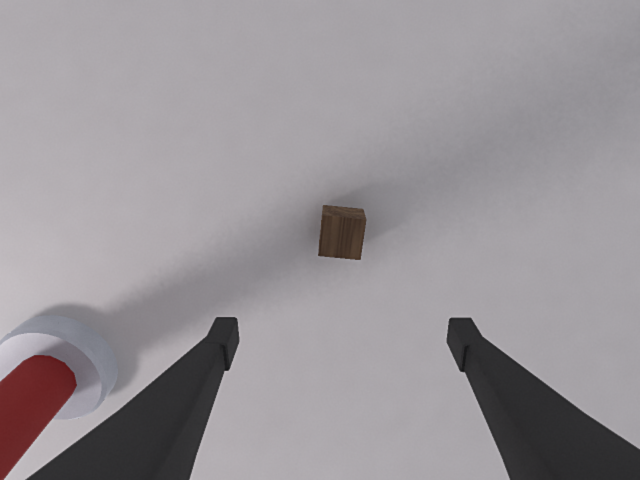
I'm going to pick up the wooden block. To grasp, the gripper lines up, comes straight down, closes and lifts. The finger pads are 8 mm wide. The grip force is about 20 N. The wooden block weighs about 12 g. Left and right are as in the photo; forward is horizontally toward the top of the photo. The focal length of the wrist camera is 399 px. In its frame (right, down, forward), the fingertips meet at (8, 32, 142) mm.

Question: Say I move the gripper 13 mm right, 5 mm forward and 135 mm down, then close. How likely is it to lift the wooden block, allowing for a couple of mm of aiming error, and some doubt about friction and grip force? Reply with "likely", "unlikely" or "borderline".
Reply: borderline

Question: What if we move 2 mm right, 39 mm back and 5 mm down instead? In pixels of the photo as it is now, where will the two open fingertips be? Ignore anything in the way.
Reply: (253, 405) and (438, 406)

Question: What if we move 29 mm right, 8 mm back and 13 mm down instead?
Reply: (321, 329) and (511, 329)
